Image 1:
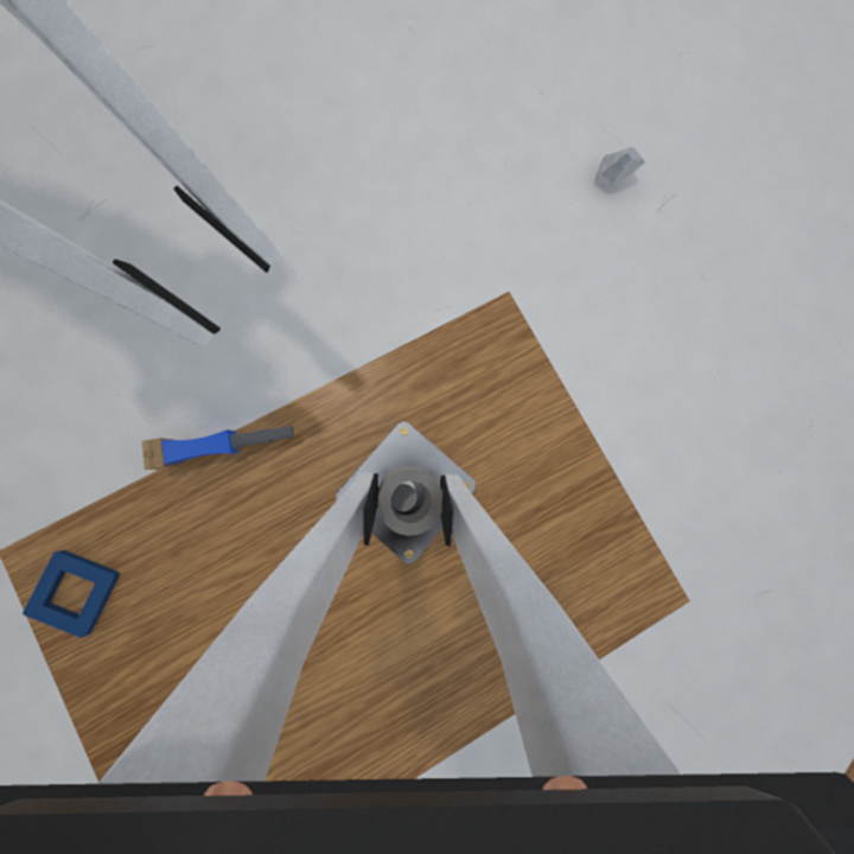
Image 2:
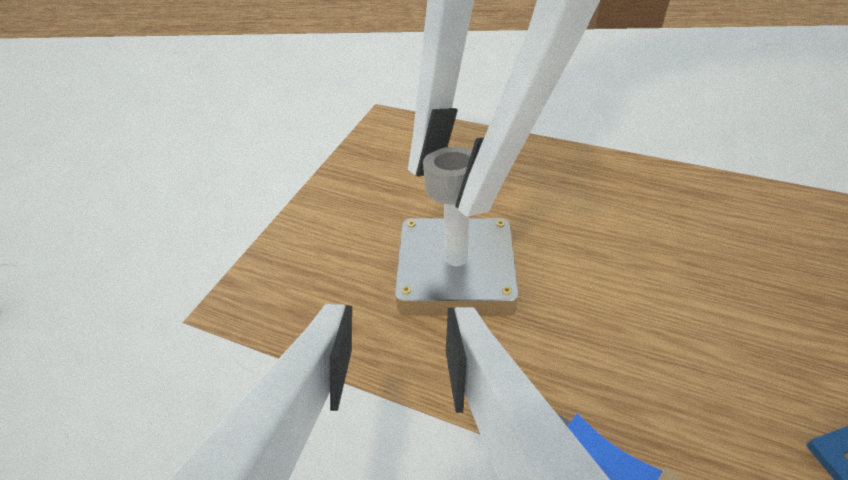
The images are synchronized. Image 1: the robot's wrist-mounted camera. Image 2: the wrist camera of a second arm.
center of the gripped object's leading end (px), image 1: (406, 496)
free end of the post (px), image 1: (403, 497)
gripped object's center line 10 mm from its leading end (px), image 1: (409, 500)
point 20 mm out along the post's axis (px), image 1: (402, 502)
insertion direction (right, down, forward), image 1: [-0.05, 0.11, 0.99]
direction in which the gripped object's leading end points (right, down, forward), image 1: [-0.17, 0.05, 0.98]
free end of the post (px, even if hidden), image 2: (456, 193)
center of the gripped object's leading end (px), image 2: (453, 188)
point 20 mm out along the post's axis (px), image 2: (456, 157)
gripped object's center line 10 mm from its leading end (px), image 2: (452, 169)
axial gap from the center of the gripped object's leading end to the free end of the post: 1.9 mm
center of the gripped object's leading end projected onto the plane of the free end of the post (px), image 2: (453, 192)
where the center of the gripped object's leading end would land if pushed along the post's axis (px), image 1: (406, 496)
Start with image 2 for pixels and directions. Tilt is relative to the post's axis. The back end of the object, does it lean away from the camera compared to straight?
Yes
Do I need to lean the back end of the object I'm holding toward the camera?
Yes.
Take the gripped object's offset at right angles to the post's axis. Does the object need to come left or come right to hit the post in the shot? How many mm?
Right, 1.4 mm
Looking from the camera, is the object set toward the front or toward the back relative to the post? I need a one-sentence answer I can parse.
It is set toward the back.
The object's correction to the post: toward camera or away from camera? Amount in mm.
Toward camera, 0.8 mm.
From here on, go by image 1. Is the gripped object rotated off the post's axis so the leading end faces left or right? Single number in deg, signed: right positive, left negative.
-7
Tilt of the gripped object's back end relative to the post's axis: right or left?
right
